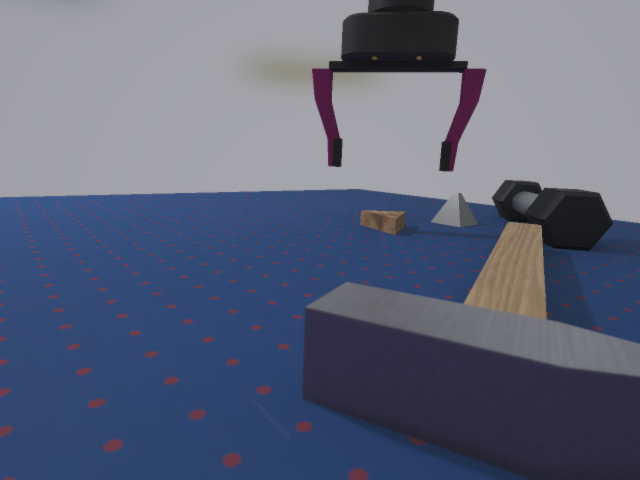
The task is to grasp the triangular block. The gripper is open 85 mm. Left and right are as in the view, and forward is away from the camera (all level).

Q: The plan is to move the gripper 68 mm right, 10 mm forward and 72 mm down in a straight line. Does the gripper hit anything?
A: Yes
